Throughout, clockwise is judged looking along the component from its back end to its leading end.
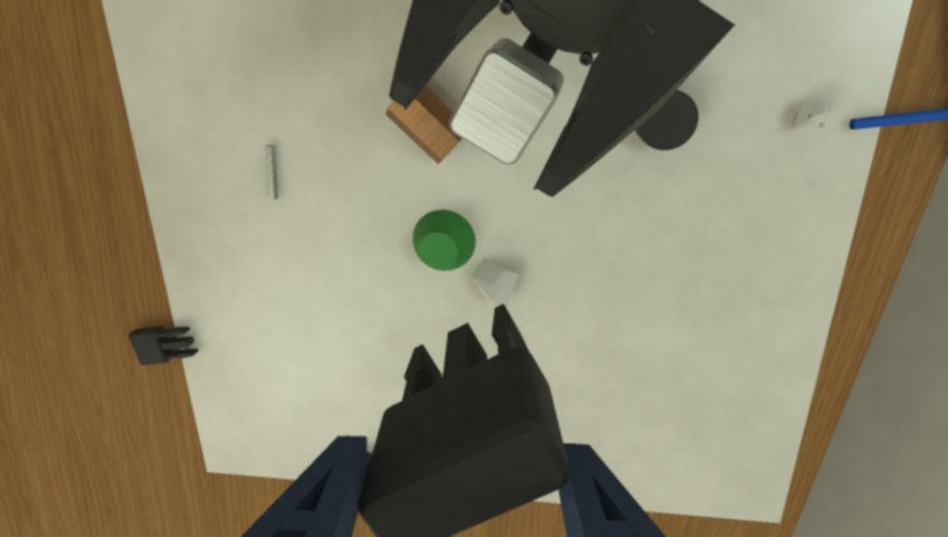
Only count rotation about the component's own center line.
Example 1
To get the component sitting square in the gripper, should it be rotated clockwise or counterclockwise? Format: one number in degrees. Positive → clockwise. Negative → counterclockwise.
+31
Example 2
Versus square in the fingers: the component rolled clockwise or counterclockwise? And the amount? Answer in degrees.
Counterclockwise, 31°
